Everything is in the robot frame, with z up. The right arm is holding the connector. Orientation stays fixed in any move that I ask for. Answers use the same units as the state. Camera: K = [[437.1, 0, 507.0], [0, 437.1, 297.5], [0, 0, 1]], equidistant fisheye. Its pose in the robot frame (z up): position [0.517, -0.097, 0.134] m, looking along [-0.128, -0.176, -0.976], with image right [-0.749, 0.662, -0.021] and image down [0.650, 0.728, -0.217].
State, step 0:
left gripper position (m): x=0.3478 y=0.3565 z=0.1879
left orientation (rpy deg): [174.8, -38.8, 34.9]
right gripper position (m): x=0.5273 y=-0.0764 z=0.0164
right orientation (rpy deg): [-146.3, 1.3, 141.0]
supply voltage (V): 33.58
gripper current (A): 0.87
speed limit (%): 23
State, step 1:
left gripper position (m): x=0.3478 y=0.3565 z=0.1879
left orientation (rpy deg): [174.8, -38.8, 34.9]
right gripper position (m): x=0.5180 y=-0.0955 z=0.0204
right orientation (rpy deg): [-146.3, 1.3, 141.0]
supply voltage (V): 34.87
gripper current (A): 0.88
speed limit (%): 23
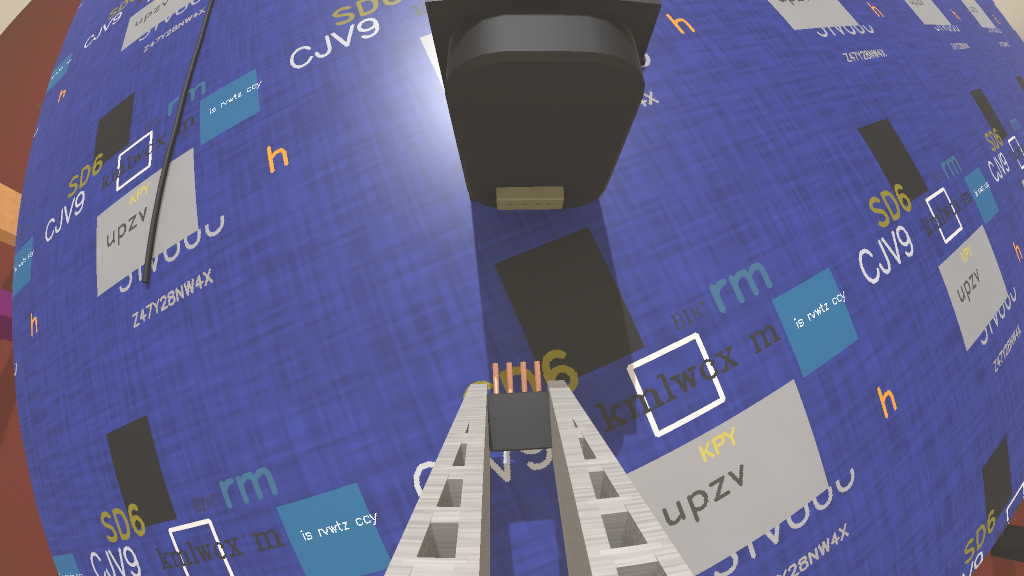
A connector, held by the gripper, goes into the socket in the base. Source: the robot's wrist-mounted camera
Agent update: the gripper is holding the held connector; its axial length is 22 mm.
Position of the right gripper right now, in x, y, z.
x=0.5180 y=-0.0955 z=0.0204

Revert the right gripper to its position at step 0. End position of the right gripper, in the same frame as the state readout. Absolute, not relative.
x=0.5273 y=-0.0764 z=0.0164
